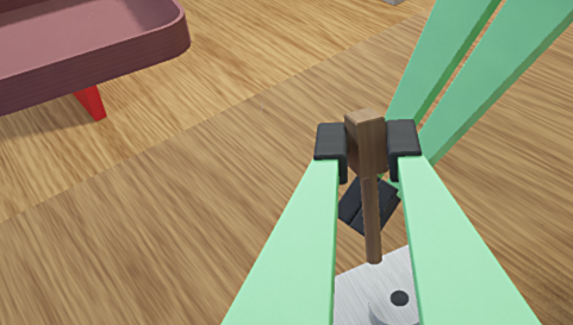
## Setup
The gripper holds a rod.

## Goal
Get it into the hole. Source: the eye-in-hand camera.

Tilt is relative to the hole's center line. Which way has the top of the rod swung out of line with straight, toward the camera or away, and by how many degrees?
Away from the camera, 14°
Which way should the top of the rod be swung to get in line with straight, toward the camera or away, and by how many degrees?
Toward the camera, 14°
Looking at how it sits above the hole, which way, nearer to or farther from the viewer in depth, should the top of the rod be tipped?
Toward the viewer
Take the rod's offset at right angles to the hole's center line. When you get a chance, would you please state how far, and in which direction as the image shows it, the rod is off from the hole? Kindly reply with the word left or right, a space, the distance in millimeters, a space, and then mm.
left 7.2 mm
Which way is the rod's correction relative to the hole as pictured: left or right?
Right
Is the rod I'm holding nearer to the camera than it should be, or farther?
It's farther than it should be.
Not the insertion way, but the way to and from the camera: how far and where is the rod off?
5.0 mm too far from the camera
